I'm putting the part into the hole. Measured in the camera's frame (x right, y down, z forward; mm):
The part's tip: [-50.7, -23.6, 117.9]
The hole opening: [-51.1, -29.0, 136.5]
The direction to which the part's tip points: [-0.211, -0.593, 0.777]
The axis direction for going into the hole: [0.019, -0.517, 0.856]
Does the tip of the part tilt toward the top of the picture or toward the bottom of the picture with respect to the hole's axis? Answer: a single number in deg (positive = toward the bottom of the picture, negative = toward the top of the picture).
-6
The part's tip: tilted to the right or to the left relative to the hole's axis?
Left
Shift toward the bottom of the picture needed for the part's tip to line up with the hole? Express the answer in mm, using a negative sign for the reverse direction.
5.0
